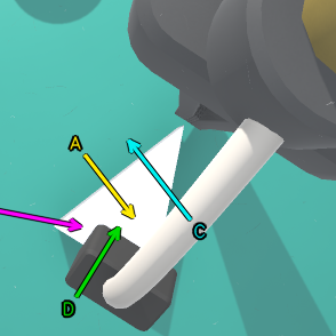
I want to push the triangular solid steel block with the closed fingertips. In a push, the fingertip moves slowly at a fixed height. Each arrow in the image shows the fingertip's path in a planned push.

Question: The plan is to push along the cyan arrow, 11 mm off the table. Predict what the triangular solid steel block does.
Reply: It slides, and turns counterclockwise by about 40° (seen from above).
